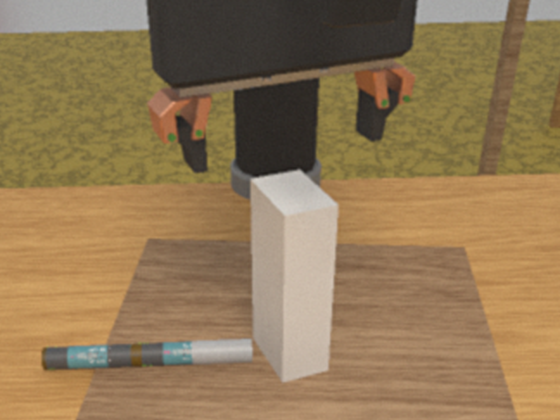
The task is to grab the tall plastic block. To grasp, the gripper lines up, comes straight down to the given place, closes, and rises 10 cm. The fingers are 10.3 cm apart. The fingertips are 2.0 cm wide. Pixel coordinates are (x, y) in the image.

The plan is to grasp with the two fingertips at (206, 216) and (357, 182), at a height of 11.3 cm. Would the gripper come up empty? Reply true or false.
false
